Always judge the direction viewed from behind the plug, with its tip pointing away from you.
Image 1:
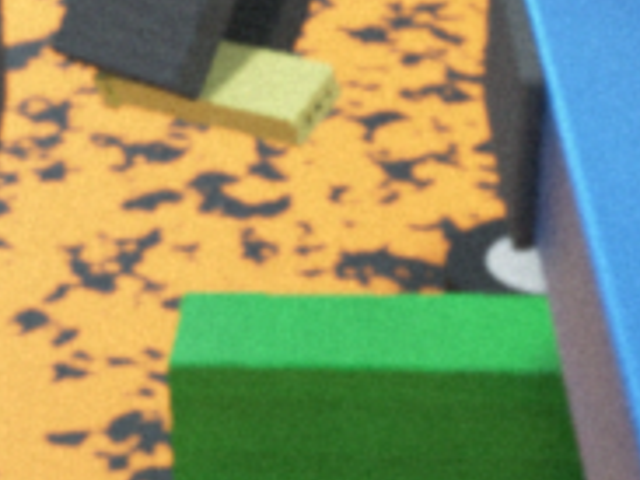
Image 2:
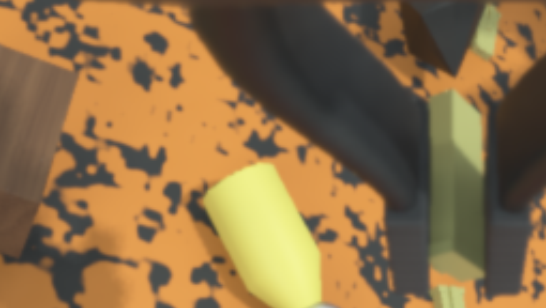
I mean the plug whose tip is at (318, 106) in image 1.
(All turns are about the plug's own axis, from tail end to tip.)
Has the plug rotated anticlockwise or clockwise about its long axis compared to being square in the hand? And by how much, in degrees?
anticlockwise, 31.1°
